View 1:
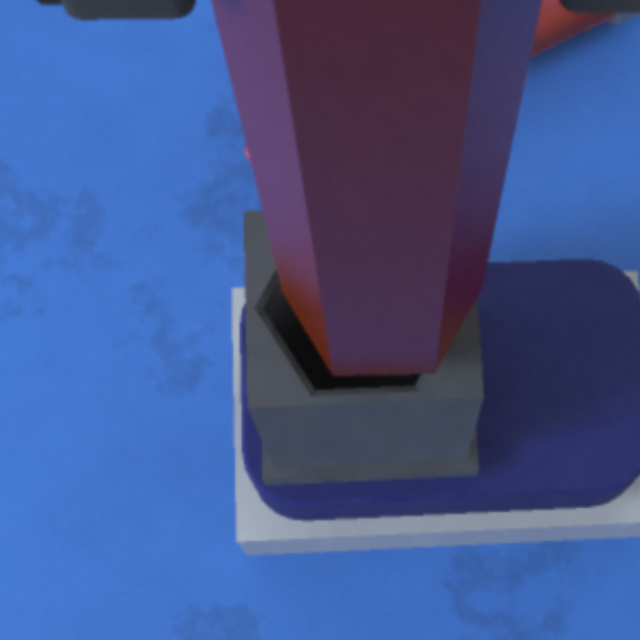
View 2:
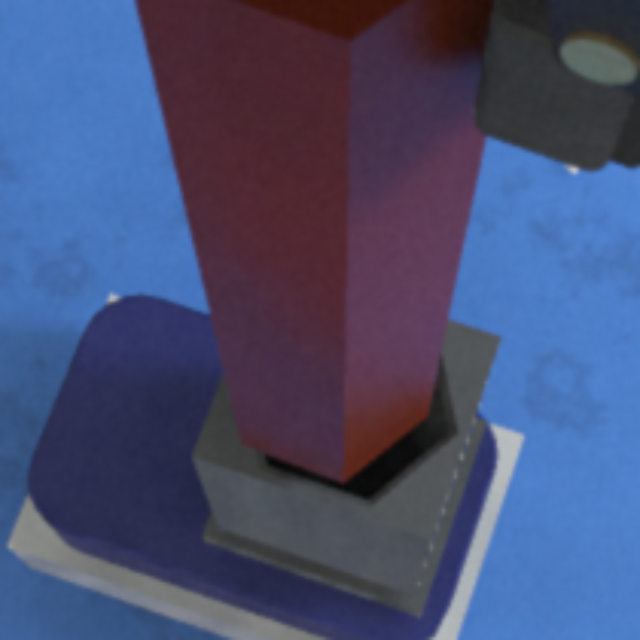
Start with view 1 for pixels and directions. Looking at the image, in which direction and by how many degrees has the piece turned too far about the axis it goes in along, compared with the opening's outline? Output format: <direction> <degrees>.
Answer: clockwise 1.5
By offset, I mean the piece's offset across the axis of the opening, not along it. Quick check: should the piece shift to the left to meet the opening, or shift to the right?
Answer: It should shift to the left.
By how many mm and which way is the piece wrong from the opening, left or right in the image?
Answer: 3 mm right
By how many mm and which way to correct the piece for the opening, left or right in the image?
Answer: 3 mm left
